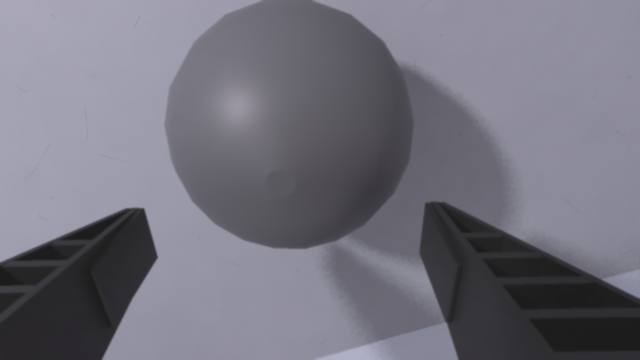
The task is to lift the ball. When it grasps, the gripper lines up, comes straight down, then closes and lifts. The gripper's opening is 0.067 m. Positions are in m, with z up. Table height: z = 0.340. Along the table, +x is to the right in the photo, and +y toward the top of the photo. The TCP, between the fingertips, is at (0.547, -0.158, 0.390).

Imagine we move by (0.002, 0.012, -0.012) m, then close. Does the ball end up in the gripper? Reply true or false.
true

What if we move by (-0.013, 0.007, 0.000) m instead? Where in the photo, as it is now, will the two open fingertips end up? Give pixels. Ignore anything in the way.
(90, 209) and (369, 204)
